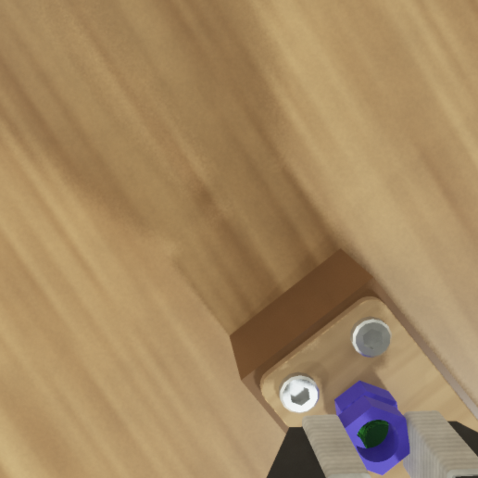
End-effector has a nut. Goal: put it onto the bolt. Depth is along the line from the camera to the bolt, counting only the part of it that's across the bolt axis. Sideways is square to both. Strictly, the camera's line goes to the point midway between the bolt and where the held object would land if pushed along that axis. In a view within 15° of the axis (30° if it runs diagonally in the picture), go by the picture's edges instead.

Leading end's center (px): x=367, y=427
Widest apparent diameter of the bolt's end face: 36 px
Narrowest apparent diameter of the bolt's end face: 34 px
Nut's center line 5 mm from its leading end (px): x=377, y=440
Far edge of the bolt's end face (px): x=391, y=454
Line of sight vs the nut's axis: 27°
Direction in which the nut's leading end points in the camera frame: [-0.03, -0.08, 1.00]
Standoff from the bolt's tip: 0 mm
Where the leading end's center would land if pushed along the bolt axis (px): x=367, y=426
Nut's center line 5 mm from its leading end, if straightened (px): x=376, y=442
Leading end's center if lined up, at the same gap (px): x=383, y=441
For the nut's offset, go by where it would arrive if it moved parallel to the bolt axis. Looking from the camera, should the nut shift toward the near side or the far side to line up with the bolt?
Far side
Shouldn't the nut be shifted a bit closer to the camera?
No
